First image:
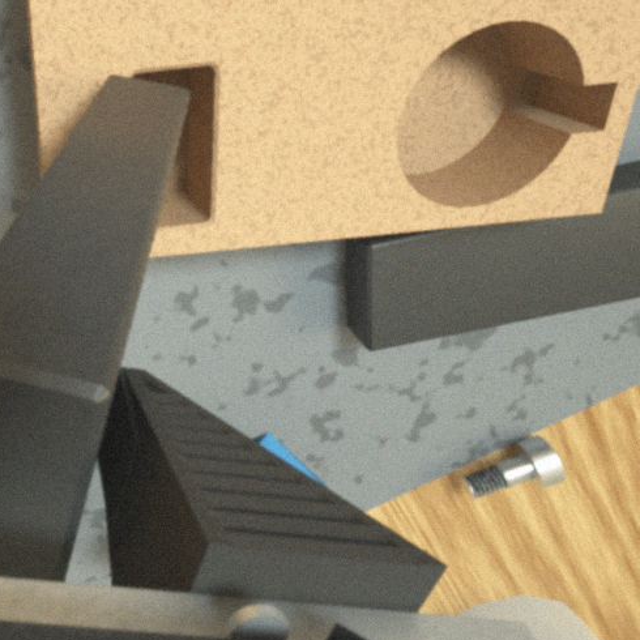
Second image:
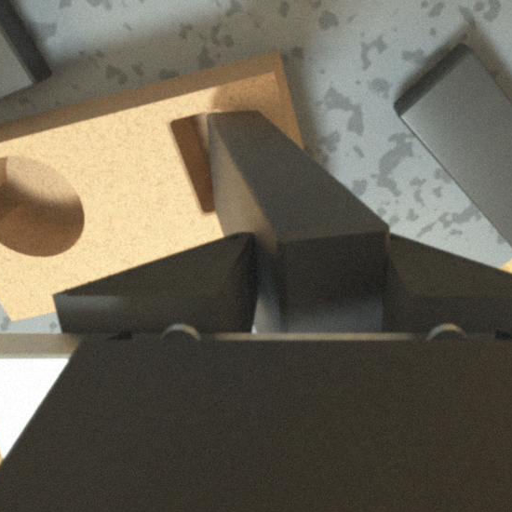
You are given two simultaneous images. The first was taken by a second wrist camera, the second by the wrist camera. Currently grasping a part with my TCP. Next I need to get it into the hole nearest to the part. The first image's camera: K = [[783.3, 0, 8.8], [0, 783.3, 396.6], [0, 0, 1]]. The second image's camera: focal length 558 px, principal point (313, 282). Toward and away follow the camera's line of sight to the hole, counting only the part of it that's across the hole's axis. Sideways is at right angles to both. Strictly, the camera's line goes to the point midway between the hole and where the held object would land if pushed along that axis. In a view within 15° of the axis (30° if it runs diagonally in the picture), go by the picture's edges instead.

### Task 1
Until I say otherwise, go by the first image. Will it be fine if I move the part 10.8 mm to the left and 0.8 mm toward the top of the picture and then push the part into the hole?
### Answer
No. That move goes the wrong way. Swing the part's rear end 14.8° to the right and 3.6° toward the top of the picture, pivoting on its tip. Turn it 13.7° anticlockwise, as seen from its rear end. Move the part 10.8 mm to the right and 0.8 mm toward the top of the picture. Then slide it straight in.
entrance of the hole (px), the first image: (172, 152)
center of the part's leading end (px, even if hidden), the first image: (132, 161)
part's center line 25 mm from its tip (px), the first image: (117, 196)
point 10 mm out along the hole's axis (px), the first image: (180, 163)
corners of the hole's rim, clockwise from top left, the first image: (130, 74), (216, 65), (211, 223), (133, 231)
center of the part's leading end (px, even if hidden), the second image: (237, 163)
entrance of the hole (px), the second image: (211, 164)
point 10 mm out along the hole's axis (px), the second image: (207, 173)
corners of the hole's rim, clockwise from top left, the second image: (167, 121), (220, 108), (251, 203), (203, 215)
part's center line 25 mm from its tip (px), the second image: (247, 180)
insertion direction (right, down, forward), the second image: [-0.01, -0.52, 0.85]
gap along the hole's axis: 5.0 mm
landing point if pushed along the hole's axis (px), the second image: (238, 158)
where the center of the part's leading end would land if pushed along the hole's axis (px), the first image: (129, 155)
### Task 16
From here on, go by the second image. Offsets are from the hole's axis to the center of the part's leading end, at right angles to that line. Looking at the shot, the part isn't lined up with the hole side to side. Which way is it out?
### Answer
Right
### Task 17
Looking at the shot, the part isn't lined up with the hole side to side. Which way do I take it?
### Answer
Left
